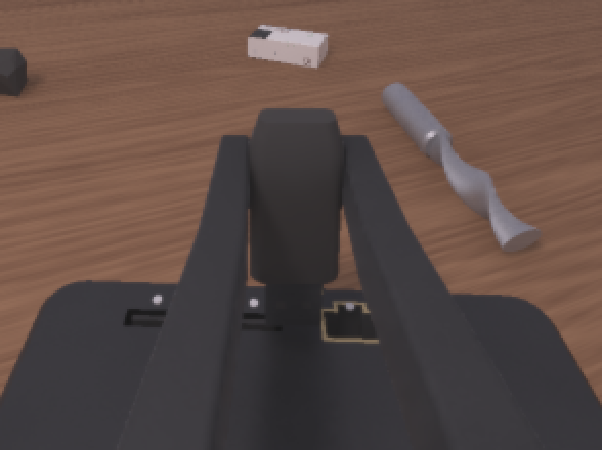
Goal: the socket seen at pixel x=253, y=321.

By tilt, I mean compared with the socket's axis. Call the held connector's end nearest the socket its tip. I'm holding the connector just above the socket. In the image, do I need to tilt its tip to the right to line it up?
No

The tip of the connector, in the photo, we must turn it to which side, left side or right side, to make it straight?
left

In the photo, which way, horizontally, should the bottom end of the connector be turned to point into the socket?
Left

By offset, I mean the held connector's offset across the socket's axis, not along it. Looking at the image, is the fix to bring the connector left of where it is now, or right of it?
The fix is to bring it left.
